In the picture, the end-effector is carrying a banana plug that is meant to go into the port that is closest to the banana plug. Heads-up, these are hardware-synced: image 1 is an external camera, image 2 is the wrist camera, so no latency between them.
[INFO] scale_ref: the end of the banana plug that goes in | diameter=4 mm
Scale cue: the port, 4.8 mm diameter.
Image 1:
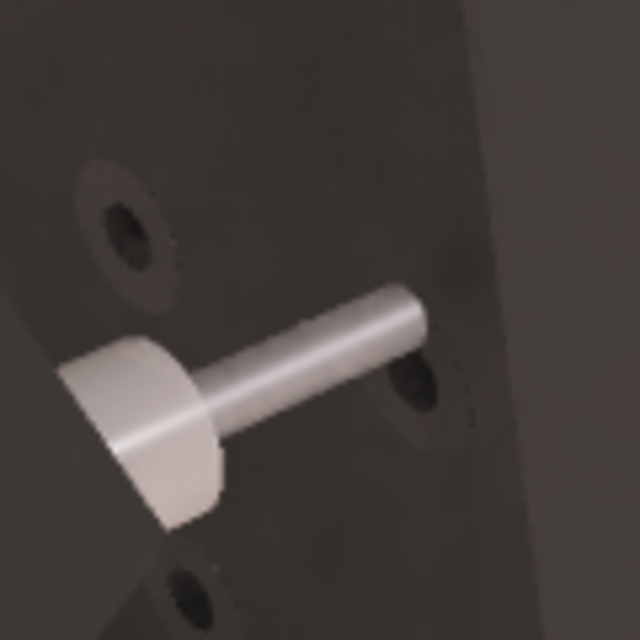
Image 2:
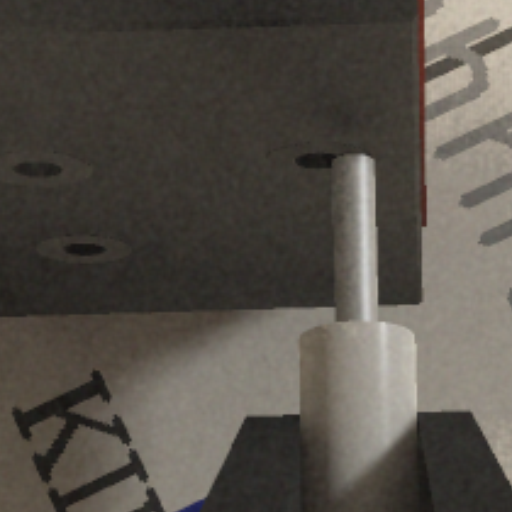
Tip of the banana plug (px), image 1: (411, 312)
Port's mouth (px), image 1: (412, 376)
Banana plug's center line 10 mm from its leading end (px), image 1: (275, 374)
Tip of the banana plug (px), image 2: (353, 156)
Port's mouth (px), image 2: (318, 160)
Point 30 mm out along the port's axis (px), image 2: (324, 461)
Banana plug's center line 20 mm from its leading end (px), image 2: (357, 359)
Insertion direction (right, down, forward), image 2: [-0.03, -0.97, 0.24]
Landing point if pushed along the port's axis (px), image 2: (352, 136)
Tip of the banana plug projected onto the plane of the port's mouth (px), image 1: (438, 298)

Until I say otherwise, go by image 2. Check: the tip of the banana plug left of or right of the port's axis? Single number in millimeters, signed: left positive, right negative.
-3.3

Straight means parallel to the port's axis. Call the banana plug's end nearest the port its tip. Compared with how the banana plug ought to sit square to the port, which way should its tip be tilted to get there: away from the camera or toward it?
Toward it

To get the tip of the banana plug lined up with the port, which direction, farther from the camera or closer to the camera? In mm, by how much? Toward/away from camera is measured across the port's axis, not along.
6.8 mm farther

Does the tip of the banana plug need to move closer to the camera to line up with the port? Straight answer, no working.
No

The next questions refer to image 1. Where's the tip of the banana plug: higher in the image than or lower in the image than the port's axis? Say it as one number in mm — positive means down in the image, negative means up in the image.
-3.3
